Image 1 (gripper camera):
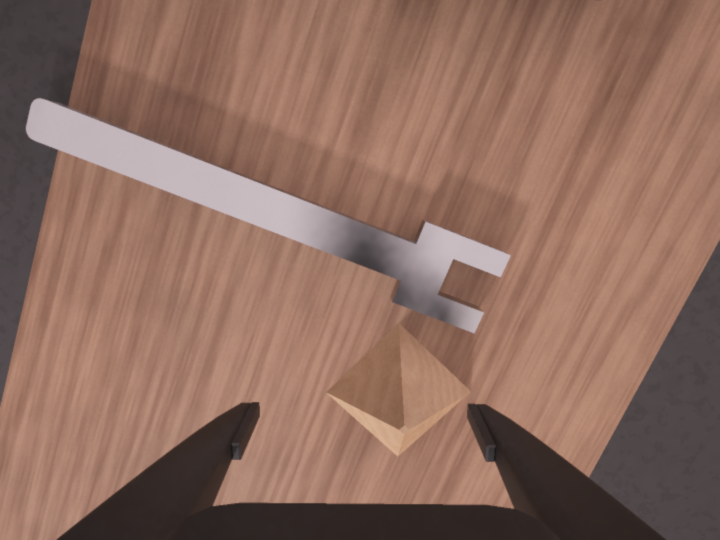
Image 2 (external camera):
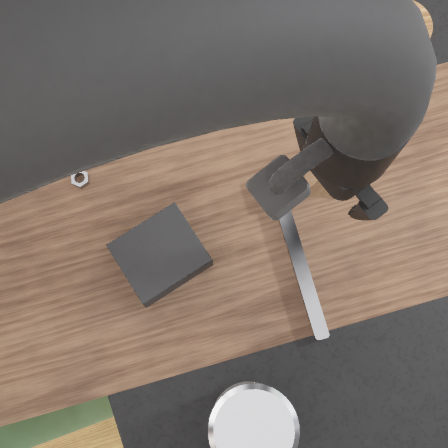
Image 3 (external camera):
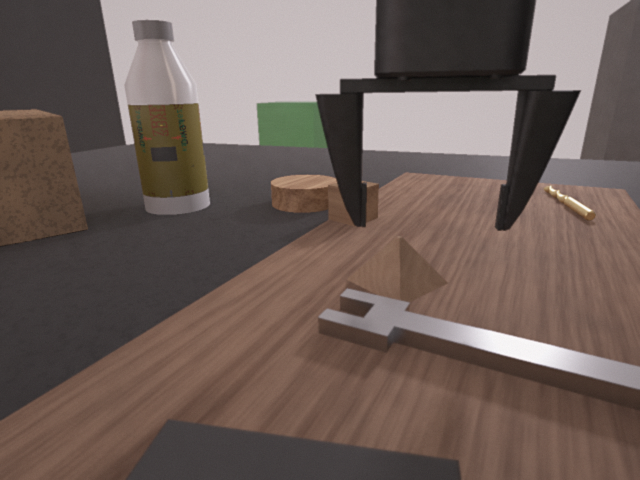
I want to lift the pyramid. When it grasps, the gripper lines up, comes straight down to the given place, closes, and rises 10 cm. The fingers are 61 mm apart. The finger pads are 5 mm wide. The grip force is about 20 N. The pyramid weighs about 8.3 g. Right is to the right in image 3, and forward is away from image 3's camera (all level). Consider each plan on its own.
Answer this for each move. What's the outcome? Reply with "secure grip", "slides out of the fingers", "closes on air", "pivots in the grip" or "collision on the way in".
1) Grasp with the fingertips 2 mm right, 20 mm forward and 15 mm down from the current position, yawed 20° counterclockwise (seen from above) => slides out of the fingers
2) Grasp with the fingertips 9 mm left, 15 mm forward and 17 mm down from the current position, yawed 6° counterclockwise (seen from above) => slides out of the fingers
